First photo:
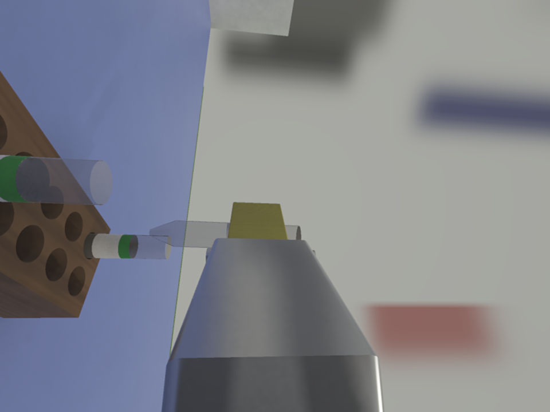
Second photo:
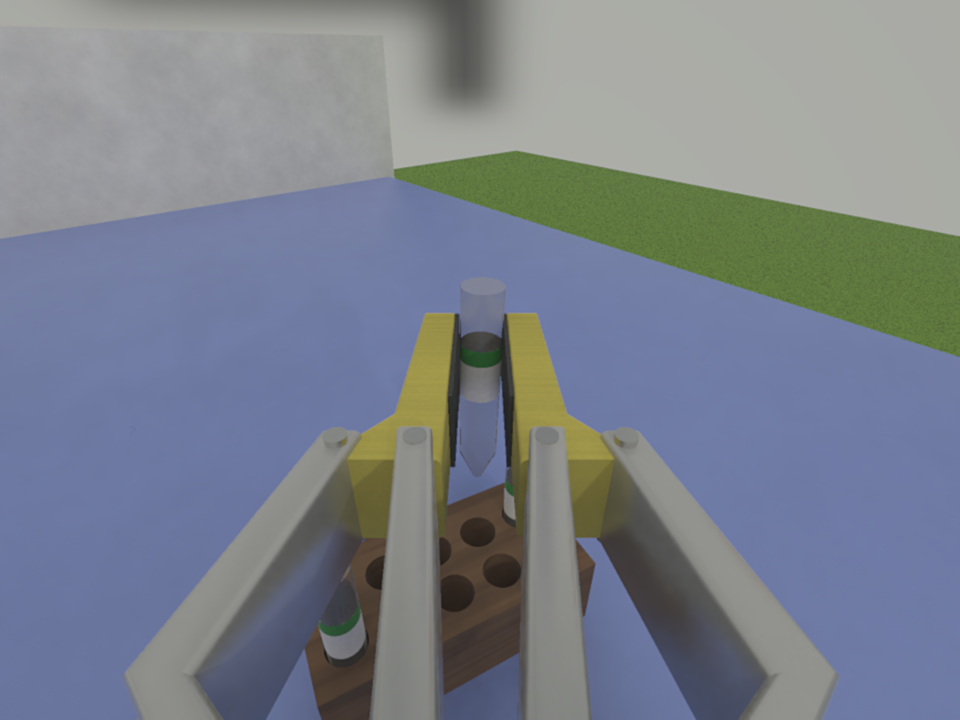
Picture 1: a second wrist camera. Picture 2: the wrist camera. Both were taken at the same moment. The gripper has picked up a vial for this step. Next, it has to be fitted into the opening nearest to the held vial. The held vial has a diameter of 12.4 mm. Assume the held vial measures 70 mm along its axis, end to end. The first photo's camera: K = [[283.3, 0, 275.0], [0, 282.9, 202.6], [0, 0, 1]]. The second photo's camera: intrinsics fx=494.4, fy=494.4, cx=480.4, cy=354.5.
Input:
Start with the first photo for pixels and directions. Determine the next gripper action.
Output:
Move the vial 1.7 mm toward the top of the picture and 3.4 mm away from the viewer. Then slide it straight in.
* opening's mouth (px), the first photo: [74, 226]
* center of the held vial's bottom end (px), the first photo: [150, 232]
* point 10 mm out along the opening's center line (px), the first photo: [97, 227]
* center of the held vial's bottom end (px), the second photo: [477, 473]
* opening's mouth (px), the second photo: [477, 531]
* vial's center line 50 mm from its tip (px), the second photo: [481, 348]
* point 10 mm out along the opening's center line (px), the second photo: [477, 514]
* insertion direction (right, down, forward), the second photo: [-0.01, 0.85, 0.53]
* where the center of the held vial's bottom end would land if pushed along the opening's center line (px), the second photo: [476, 539]
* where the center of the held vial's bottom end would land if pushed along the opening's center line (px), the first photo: [69, 230]
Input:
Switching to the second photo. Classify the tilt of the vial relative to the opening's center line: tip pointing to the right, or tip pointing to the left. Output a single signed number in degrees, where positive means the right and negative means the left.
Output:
-1
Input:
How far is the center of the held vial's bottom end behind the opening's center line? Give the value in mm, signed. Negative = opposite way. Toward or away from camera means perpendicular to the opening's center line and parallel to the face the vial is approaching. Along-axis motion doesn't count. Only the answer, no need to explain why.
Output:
-3.8
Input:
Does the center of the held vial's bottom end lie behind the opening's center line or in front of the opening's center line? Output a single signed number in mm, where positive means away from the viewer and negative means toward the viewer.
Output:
-3.8
